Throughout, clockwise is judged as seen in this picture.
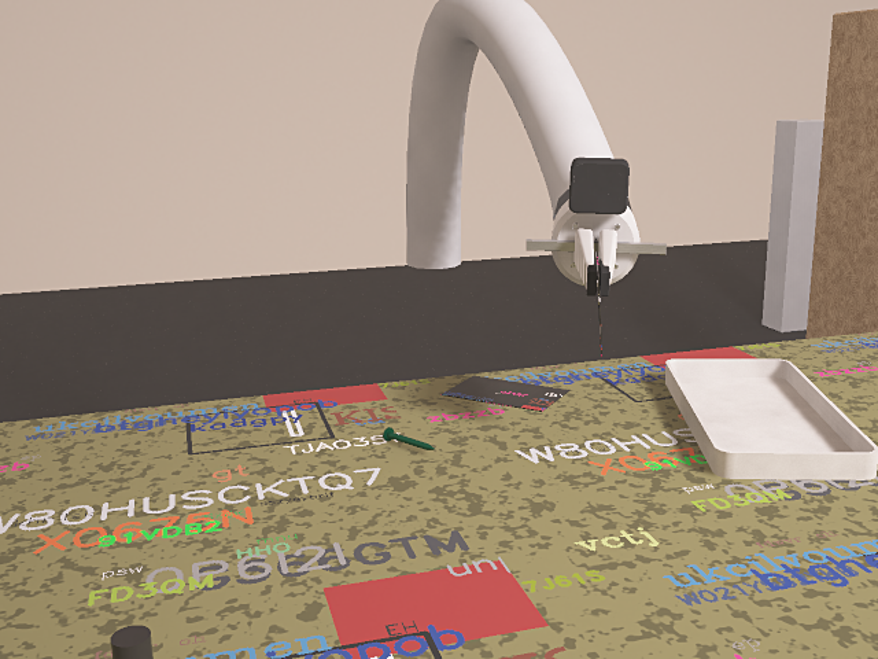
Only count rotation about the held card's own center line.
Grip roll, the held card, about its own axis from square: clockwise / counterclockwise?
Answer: counterclockwise
